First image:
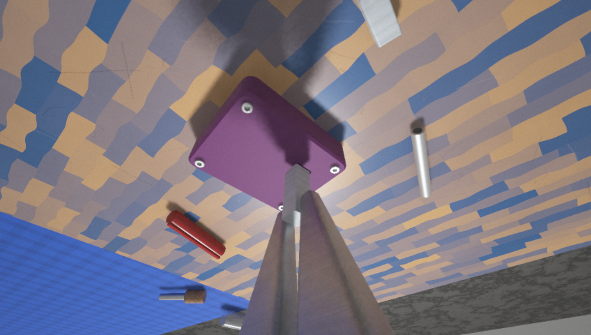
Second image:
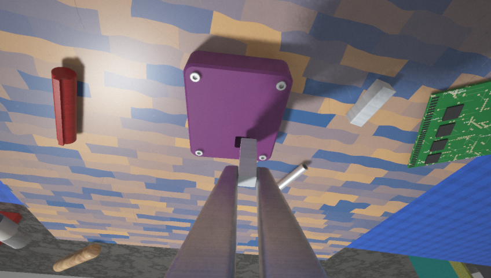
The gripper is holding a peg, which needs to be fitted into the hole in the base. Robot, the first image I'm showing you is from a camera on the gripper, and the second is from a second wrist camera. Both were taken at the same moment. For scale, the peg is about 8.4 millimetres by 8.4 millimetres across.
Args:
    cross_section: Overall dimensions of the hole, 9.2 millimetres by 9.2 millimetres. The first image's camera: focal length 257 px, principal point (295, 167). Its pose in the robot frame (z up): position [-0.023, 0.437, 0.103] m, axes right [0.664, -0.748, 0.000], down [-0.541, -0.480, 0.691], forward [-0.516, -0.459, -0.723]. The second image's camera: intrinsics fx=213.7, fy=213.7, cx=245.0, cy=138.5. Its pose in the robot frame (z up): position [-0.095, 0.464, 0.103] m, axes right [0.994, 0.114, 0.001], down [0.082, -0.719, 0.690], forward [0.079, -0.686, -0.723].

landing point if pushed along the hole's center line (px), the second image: (248, 138)
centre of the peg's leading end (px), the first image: (297, 172)
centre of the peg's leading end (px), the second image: (248, 144)
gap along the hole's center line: 4 mm
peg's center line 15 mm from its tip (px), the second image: (247, 165)
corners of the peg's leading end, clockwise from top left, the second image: (241, 137), (256, 139), (255, 149), (240, 148)
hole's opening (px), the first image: (298, 172)
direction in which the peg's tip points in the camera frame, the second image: [0.04, -0.69, 0.72]
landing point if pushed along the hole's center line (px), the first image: (297, 166)
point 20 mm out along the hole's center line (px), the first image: (299, 206)
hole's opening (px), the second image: (242, 142)
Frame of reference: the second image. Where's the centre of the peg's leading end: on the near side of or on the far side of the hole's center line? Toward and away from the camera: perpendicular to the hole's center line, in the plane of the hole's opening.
near side
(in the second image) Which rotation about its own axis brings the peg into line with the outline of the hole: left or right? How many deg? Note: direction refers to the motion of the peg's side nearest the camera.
1° right
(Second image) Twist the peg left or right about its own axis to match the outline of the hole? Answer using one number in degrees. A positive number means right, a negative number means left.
1
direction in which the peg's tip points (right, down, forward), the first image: [0.02, -0.71, 0.70]
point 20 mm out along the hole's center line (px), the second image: (242, 170)
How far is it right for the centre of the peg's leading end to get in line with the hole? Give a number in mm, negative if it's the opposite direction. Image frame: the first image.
1
